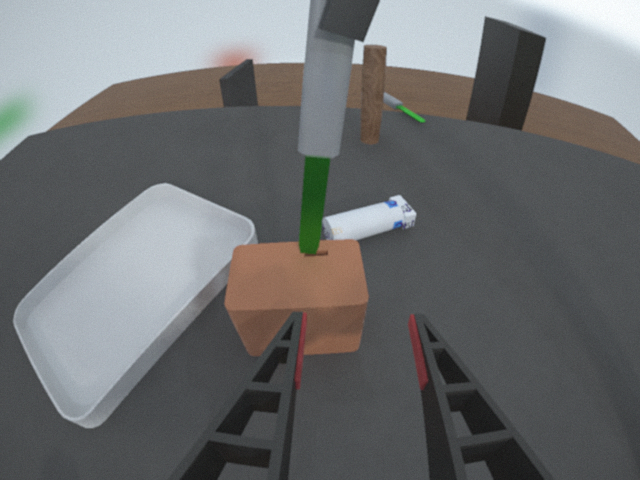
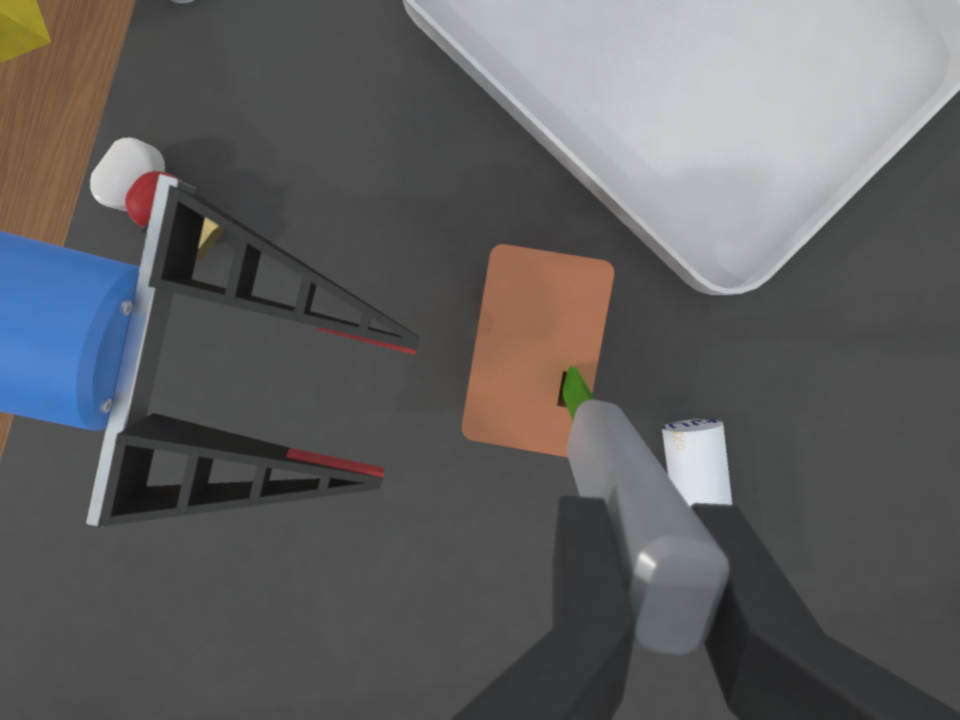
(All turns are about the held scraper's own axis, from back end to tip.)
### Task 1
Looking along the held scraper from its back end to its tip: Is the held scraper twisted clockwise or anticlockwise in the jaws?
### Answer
Clockwise
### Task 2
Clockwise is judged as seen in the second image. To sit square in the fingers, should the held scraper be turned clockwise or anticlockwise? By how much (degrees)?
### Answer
Anticlockwise, 10°
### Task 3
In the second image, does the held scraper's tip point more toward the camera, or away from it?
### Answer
Away
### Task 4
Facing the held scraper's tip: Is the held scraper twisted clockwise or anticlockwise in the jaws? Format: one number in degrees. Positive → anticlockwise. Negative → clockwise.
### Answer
+10
